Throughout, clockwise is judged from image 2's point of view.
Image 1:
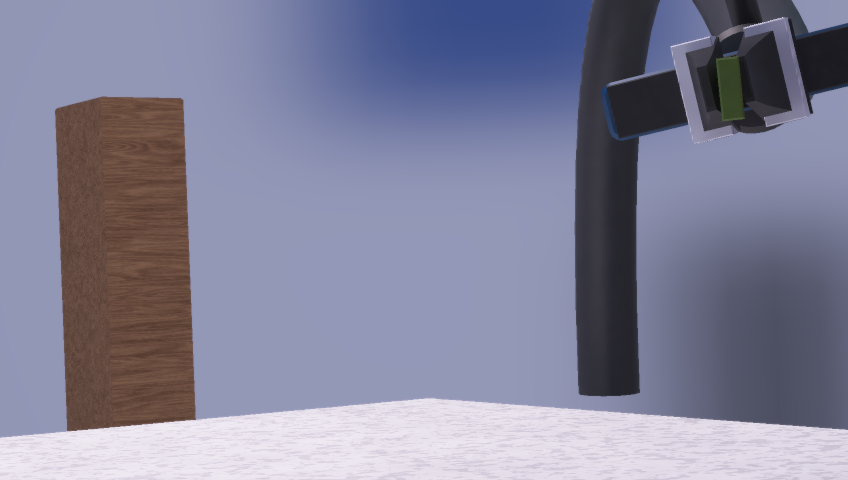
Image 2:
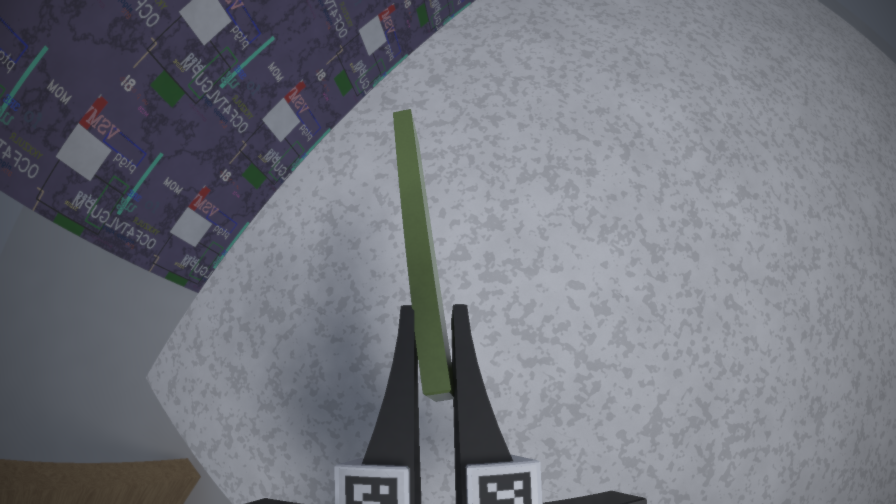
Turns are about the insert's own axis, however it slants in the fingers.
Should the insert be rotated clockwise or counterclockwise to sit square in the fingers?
Clockwise
